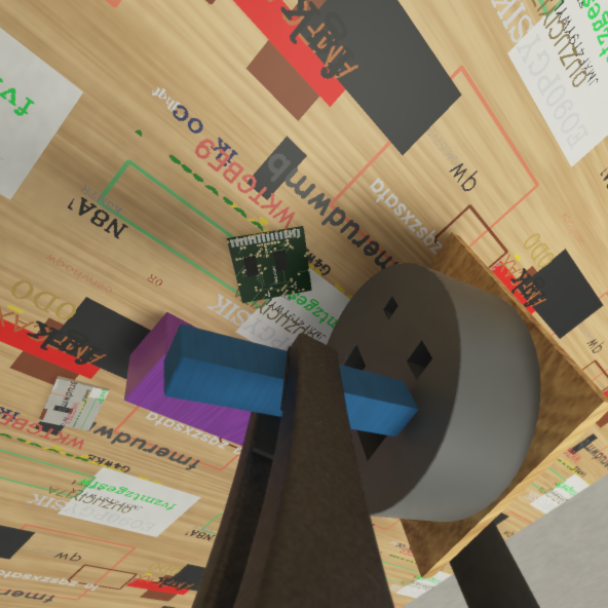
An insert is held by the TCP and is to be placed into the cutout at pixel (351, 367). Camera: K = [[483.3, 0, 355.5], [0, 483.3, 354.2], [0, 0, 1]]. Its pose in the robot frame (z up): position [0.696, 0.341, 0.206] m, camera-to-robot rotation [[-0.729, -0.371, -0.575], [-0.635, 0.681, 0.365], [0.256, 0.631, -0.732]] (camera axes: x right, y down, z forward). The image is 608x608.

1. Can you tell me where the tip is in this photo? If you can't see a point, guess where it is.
(401, 408)
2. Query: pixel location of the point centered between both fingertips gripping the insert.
(294, 375)
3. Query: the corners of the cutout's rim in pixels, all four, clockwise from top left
(355, 344), (364, 365), (348, 391), (340, 368)
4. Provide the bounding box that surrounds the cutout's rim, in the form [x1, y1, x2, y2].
[340, 344, 364, 391]
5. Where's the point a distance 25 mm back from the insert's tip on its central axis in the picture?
(344, 396)
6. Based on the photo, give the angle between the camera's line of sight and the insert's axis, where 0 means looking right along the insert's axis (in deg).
51
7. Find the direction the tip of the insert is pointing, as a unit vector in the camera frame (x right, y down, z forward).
[0.81, 0.22, 0.54]
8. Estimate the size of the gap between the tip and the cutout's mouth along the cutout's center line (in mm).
1.8
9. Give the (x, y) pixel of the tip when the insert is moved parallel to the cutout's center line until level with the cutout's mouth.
(404, 409)
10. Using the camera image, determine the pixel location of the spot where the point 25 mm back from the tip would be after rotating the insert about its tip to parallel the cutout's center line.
(342, 395)
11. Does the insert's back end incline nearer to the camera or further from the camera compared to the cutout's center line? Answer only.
nearer
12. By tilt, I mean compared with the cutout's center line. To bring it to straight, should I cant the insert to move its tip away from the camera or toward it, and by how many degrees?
Tip toward the camera, 3°
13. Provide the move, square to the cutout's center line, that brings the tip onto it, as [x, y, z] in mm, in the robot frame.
[-3.5, 17.5, -43.9]
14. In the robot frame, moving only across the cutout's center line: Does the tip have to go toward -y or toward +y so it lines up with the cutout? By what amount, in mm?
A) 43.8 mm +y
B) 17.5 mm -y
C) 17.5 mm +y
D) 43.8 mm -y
C
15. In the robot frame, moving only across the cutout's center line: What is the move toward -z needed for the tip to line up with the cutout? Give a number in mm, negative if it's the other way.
43.9
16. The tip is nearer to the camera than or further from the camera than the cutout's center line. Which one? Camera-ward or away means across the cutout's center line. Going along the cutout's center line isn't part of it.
nearer
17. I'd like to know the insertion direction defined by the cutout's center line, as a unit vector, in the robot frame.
[-0.98, -0.20, 0.00]
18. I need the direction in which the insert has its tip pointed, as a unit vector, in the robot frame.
[-0.99, -0.17, -0.04]
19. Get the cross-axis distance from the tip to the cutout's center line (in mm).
47.4
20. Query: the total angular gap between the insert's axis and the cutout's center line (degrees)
3
